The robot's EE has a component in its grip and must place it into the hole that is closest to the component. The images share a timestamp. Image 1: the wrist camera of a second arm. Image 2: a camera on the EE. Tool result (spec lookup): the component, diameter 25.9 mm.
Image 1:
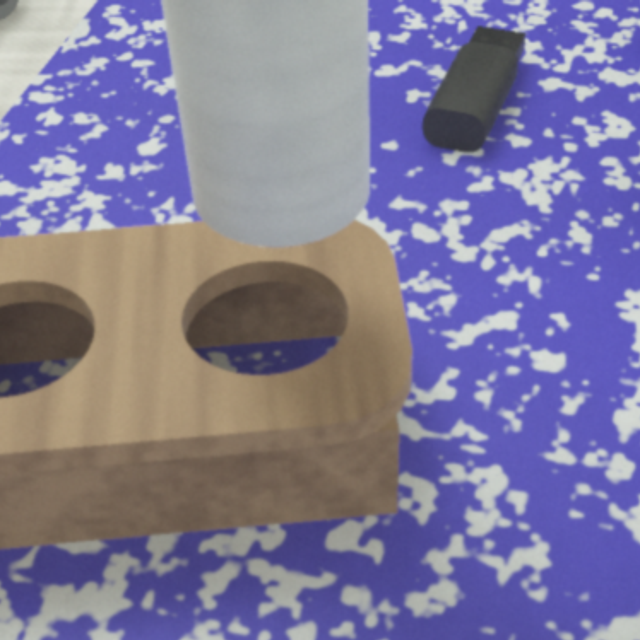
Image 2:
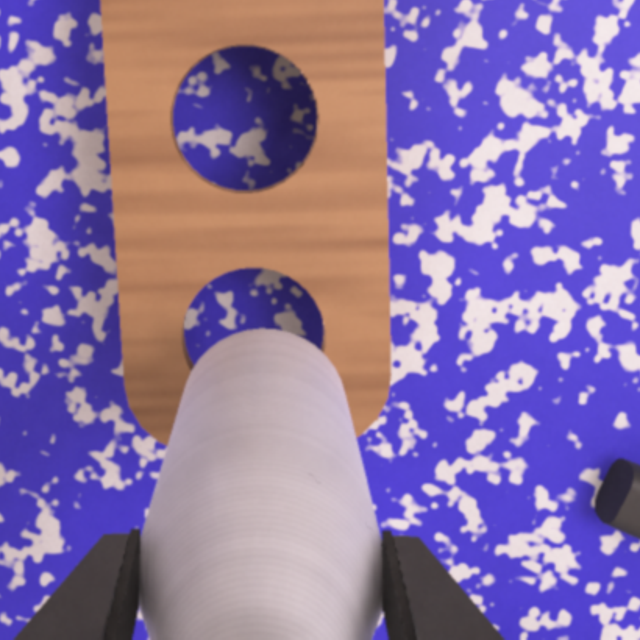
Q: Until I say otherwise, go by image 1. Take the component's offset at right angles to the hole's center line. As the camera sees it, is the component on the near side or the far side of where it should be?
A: the far side
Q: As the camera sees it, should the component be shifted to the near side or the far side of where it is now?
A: the near side
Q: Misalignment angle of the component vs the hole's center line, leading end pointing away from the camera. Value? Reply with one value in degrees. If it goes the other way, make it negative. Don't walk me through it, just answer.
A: 1
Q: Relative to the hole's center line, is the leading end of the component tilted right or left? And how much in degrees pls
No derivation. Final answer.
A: 0°
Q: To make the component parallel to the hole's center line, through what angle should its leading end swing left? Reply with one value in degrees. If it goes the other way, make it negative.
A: 0
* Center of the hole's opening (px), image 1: [265, 315]
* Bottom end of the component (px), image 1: [281, 191]
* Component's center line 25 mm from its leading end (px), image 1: [268, 34]
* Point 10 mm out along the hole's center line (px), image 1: [259, 267]
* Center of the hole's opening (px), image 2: [253, 338]
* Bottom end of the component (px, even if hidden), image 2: [264, 407]
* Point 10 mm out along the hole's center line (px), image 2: [252, 355]
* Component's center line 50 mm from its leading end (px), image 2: [259, 611]
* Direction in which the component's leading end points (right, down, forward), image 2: [0.02, -0.12, 0.99]
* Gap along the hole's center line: 22 mm
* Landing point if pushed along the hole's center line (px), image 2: [264, 360]
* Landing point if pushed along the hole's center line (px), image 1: [290, 305]
